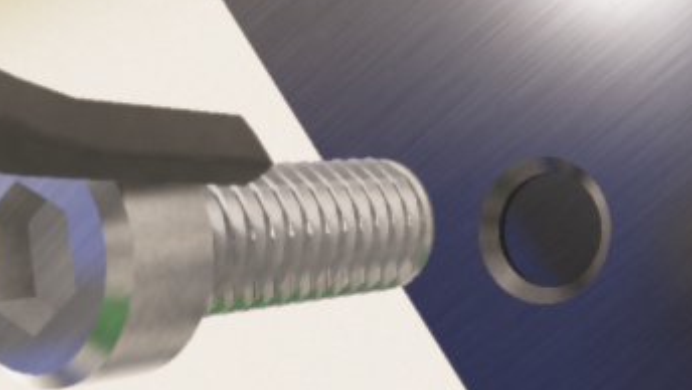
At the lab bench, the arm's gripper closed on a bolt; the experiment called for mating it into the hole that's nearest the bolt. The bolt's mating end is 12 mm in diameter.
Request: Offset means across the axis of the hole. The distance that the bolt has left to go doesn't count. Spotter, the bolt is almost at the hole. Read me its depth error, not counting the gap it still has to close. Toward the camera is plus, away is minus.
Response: +4 mm
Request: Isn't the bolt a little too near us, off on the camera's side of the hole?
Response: Yes
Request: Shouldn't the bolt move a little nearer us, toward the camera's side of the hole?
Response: No
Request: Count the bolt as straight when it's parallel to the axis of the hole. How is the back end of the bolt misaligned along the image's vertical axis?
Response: Tilted down
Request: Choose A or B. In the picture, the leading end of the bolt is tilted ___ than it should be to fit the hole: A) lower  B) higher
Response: B
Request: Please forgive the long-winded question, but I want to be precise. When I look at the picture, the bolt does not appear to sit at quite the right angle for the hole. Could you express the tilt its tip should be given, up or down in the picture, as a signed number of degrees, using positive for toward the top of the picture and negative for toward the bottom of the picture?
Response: -4°
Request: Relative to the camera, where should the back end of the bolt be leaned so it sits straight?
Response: Toward the camera
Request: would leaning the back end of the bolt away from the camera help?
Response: no
